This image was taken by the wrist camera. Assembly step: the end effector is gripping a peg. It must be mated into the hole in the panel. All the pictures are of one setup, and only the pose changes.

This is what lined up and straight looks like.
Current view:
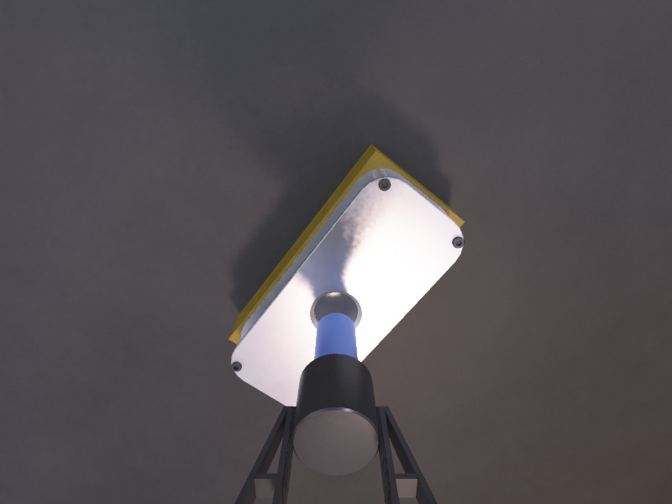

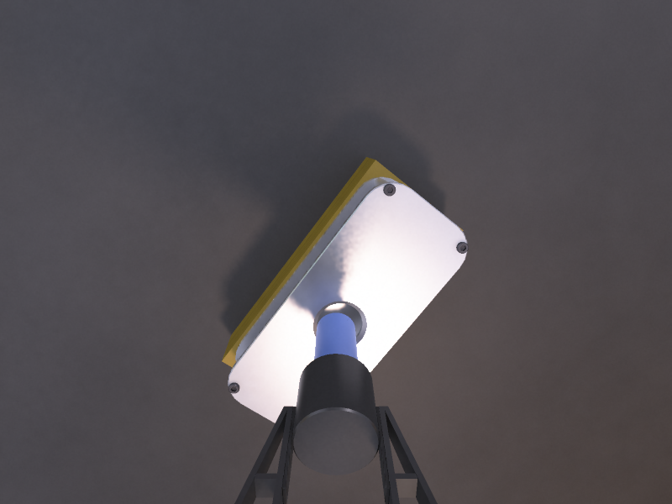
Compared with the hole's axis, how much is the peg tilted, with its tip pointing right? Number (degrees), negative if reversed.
5
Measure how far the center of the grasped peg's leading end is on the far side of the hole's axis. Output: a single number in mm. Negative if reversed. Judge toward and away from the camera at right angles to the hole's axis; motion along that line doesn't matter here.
-1.5

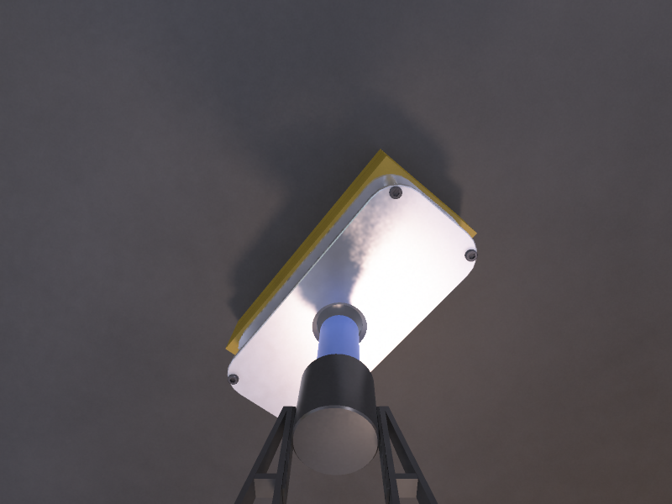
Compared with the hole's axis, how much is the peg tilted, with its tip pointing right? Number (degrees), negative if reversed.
1
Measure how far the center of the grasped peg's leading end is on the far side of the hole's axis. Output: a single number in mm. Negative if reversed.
0.8

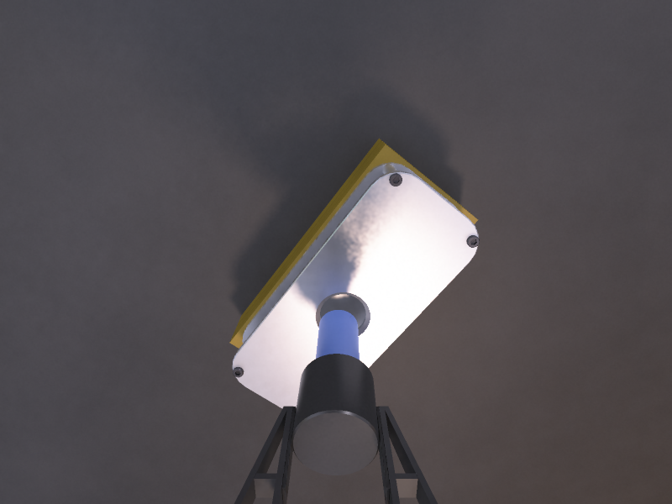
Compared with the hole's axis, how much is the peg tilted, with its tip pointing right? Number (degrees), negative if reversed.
1
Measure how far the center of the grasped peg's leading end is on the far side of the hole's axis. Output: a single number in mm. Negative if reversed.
1.8

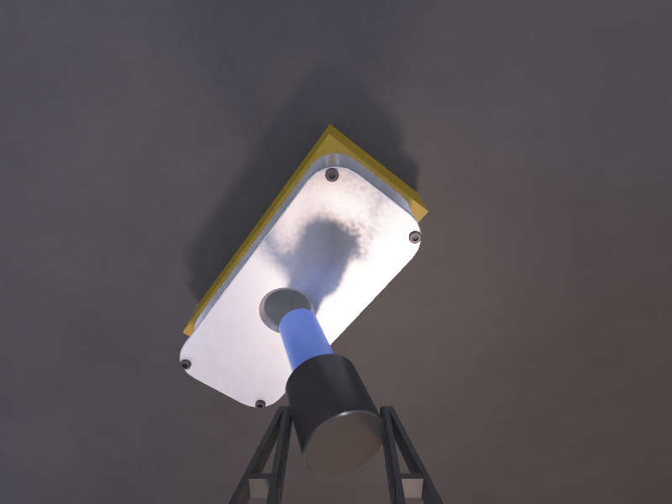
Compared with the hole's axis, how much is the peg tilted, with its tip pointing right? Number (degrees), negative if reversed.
-17
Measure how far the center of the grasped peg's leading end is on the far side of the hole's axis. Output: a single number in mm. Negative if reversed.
1.6

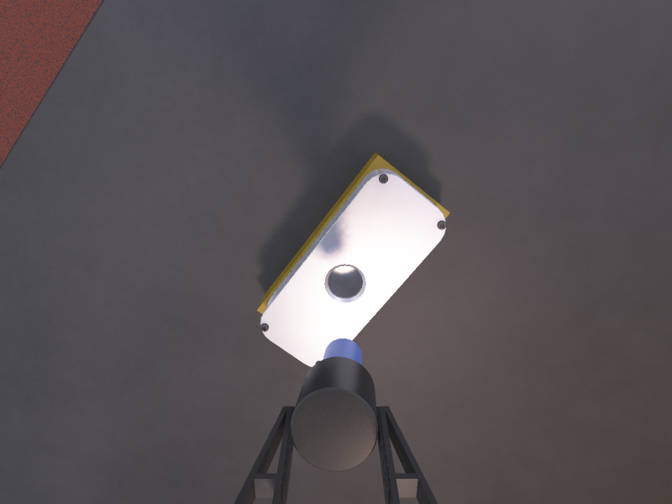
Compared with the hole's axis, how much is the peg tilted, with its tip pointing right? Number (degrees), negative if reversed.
2
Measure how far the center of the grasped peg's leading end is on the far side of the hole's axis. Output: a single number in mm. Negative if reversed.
9.5

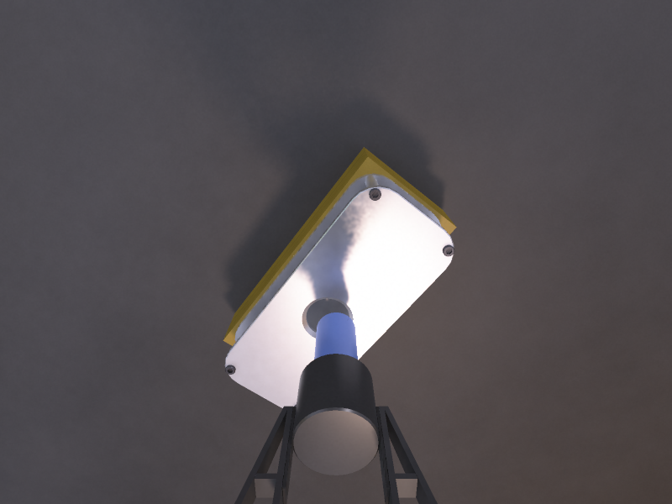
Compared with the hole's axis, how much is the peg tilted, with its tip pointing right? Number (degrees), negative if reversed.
0
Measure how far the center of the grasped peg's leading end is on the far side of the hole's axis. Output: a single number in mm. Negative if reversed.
-4.1

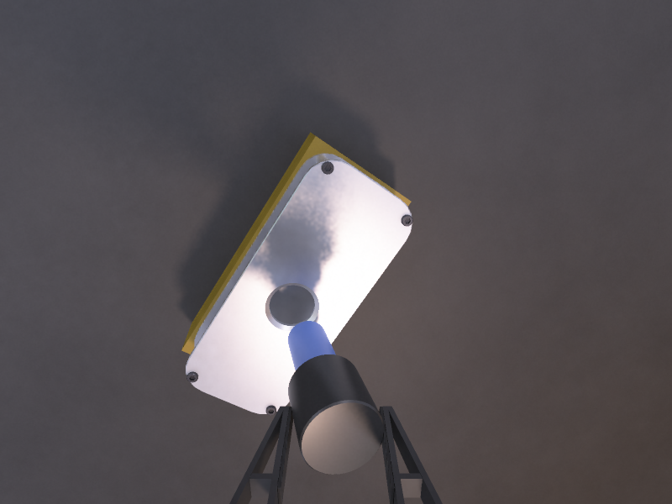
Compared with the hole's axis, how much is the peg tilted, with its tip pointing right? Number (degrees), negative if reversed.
-6
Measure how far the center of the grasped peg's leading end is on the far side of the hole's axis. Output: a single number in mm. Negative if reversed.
9.5
